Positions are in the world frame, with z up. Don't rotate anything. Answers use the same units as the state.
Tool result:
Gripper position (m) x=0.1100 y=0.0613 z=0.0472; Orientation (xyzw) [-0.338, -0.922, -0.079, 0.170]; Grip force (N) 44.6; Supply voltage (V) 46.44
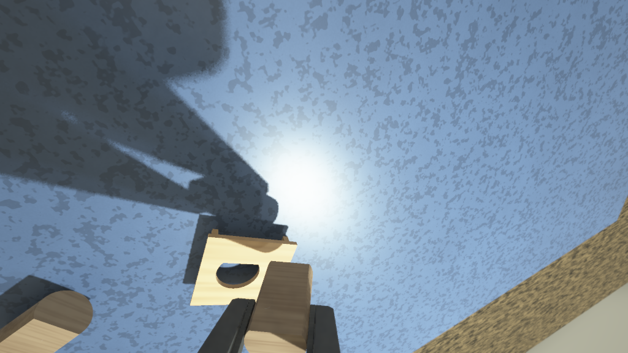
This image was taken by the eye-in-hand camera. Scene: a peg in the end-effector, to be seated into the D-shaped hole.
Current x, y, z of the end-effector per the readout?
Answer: x=0.1100 y=0.0613 z=0.0472
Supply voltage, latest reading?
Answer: 46.44 V
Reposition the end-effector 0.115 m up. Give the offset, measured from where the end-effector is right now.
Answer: x=0.0000 y=0.0000 z=0.1150
